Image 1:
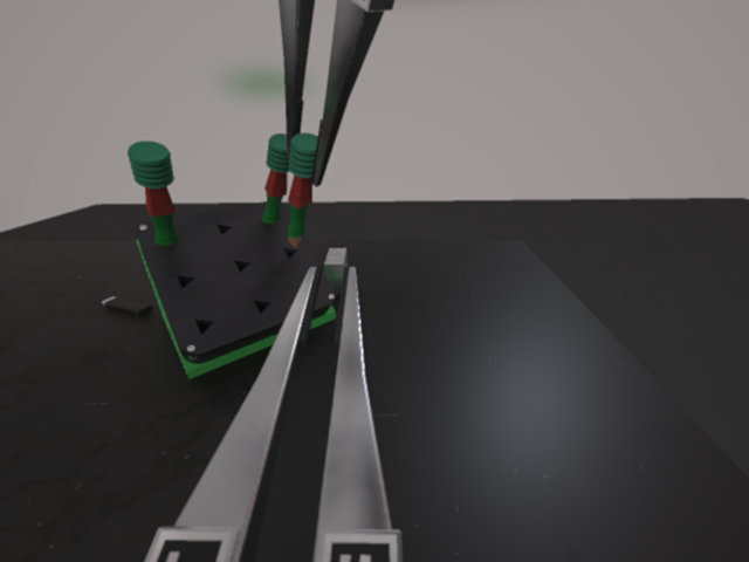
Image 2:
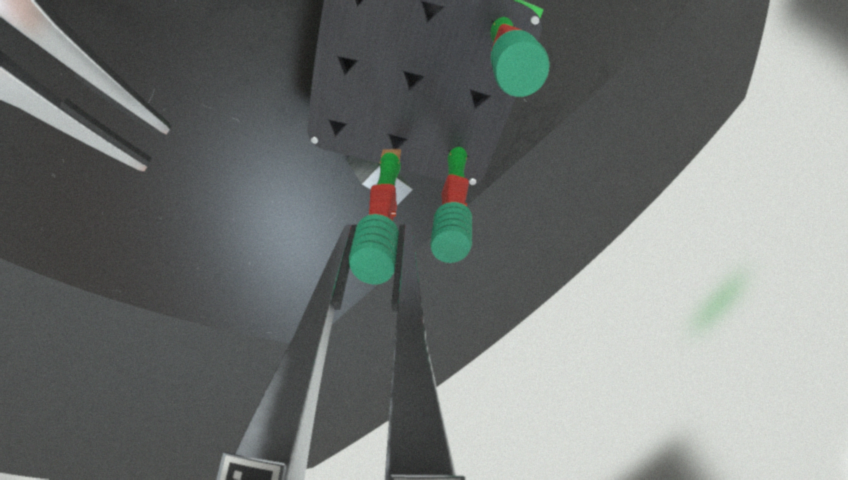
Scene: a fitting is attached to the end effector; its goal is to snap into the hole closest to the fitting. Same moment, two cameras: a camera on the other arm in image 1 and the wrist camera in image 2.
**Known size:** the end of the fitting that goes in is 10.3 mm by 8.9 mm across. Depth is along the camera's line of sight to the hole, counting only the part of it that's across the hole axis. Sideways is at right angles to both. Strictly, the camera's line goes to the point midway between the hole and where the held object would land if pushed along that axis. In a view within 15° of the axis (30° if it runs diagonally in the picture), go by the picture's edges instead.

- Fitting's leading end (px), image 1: (294, 243)
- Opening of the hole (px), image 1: (290, 252)
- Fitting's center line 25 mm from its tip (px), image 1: (297, 221)
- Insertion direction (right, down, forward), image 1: [-0.35, 0.52, 0.78]
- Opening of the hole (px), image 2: (396, 141)
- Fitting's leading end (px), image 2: (392, 153)
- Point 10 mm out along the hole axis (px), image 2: (393, 149)
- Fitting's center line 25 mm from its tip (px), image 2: (388, 175)
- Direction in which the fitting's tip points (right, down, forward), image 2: [0.01, -0.64, 0.77]
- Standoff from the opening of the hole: 11.0 mm
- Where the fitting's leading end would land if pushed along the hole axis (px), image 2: (395, 145)
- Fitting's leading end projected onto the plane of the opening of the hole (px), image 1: (292, 251)
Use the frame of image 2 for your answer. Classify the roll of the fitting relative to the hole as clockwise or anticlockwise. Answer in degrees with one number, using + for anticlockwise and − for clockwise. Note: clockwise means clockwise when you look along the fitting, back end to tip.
+15
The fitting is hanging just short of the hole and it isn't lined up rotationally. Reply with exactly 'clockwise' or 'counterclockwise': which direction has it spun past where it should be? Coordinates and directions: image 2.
counterclockwise
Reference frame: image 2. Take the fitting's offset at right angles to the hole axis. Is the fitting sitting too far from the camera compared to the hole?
Yes
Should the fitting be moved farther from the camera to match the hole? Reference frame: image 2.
No
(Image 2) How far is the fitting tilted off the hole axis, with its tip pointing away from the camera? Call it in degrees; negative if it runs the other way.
+3
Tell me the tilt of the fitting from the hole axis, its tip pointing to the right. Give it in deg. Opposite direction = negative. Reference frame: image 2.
-4
